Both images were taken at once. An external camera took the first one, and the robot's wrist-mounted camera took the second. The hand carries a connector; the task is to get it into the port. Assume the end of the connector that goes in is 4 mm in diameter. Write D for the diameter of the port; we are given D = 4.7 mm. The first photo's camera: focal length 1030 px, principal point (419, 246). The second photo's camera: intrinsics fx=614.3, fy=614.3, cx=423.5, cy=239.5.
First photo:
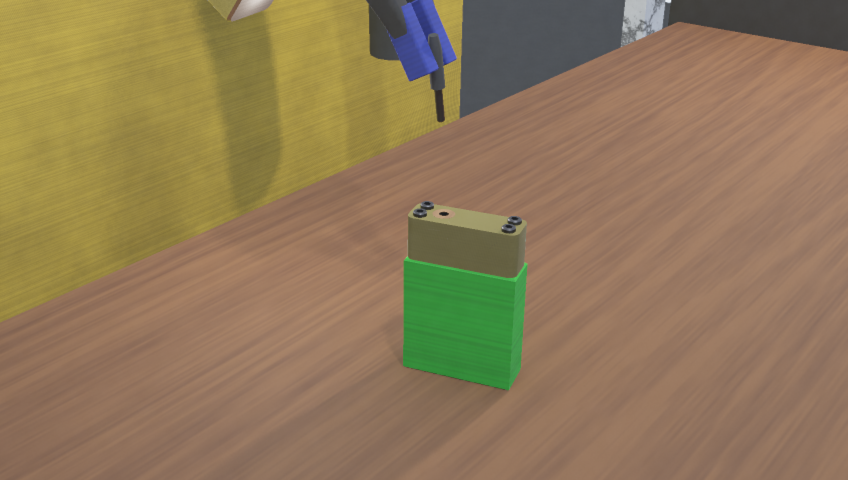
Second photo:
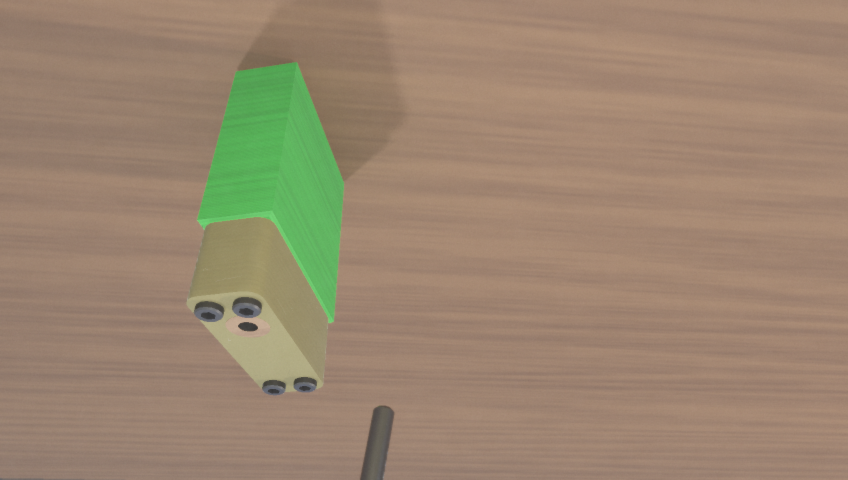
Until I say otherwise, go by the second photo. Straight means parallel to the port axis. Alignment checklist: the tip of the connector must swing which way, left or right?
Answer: left
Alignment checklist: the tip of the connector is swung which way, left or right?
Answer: right
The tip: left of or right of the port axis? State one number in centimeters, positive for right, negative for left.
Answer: +3.0
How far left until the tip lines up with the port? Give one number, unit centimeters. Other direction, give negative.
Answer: +3.0
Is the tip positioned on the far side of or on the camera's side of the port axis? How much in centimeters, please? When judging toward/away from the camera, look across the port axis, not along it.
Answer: 2.8 cm to the camera's side
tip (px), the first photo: (441, 121)
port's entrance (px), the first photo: (443, 213)
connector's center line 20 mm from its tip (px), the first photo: (437, 83)
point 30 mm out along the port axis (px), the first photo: (445, 153)
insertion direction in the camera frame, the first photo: [-0.01, 0.89, 0.45]
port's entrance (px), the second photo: (248, 326)
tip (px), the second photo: (384, 408)
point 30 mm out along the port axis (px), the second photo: (226, 450)
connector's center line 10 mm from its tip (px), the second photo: (374, 462)
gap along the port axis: 3.1 cm
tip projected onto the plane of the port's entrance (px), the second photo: (386, 272)
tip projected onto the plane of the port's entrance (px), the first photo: (439, 179)
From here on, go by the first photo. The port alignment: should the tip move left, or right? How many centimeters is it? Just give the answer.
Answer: 0.2 cm right
